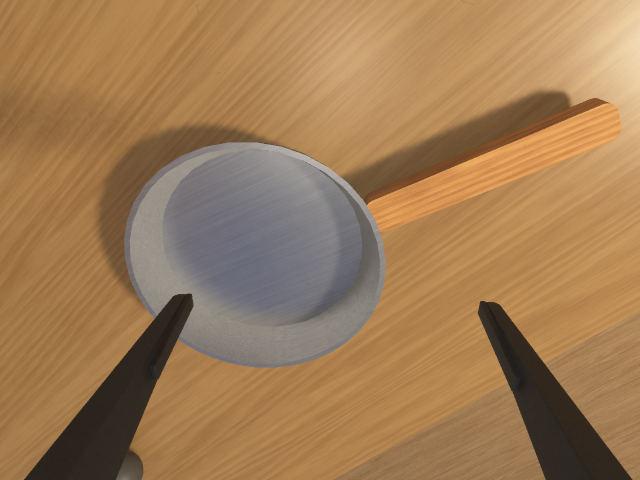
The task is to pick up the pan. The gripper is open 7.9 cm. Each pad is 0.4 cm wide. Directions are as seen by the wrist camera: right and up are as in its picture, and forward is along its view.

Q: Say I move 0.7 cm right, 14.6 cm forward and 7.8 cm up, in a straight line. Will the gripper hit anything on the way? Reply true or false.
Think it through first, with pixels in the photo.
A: Path of the gripper's tip: [334, 303] to [337, 139]
Height above the table: 17.2 cm to 0.7 cm
After 14.0 cm, a finger hits the pan at [265, 150].
Answer: true

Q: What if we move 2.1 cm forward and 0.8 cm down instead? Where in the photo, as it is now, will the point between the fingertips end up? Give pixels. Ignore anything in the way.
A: [332, 319]

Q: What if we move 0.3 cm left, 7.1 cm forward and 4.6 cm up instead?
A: [323, 175]
